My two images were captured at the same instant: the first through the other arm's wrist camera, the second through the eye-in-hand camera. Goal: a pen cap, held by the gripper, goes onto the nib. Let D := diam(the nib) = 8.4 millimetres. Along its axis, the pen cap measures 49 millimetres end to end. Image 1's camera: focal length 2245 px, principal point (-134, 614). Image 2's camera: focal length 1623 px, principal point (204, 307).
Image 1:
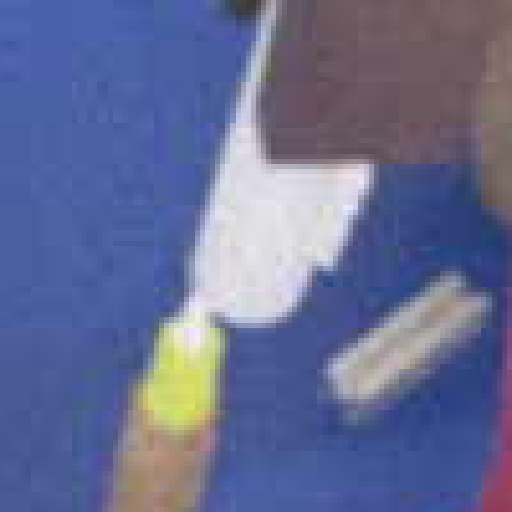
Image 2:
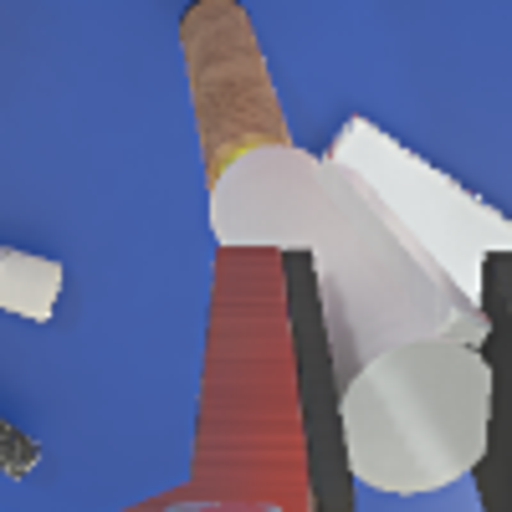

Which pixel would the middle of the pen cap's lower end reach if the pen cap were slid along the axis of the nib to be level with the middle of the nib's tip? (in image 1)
(242, 292)
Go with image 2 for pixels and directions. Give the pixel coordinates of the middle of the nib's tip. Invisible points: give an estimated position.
(270, 239)
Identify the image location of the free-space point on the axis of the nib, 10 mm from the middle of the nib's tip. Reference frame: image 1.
(215, 239)
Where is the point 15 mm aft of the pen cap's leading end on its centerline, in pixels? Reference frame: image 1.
(271, 203)
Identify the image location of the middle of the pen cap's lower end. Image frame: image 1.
(246, 276)
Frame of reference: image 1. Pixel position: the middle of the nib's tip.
(201, 296)
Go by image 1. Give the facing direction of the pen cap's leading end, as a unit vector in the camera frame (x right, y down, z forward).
[-0.04, 0.42, 0.91]
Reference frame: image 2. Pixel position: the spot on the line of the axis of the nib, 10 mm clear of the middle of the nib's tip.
(280, 274)
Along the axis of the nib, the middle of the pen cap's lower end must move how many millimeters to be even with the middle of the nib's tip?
3 mm
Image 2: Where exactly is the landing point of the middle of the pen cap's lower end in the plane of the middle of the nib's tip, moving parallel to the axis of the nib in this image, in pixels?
(269, 195)
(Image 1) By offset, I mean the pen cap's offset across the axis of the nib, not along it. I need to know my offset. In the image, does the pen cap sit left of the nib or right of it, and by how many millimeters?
Right of it, 5 mm
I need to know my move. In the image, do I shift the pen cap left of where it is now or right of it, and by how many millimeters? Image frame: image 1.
Left of it, 5 mm
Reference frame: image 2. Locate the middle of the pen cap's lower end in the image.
(271, 204)
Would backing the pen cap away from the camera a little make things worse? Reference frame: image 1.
Yes
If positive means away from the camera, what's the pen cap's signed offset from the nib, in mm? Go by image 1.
+2 mm
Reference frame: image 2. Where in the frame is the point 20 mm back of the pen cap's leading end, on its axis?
(321, 276)
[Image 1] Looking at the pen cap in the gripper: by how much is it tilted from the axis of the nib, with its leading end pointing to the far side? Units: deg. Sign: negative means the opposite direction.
8
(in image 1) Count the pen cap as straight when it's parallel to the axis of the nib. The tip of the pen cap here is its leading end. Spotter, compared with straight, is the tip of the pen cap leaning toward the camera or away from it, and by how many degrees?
Away from the camera, 8°
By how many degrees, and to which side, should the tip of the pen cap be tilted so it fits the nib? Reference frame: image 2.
8° to the right
